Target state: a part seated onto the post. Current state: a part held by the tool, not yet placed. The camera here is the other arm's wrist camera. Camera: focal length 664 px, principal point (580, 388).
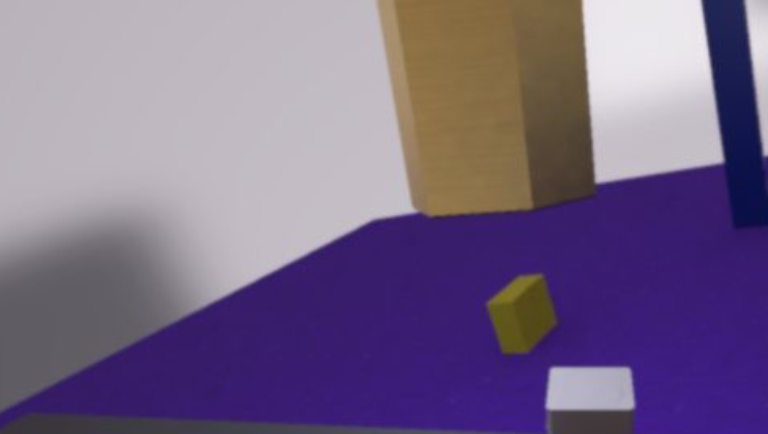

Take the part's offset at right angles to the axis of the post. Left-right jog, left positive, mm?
-11.6 mm
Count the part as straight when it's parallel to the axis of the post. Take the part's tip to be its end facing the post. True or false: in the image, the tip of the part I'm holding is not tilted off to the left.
True
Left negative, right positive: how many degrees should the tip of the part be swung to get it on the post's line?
-4°
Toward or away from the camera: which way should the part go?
Toward the camera
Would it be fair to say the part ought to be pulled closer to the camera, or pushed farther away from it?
pulled
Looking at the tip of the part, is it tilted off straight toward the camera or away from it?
Toward
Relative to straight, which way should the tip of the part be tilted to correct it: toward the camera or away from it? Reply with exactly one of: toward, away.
away
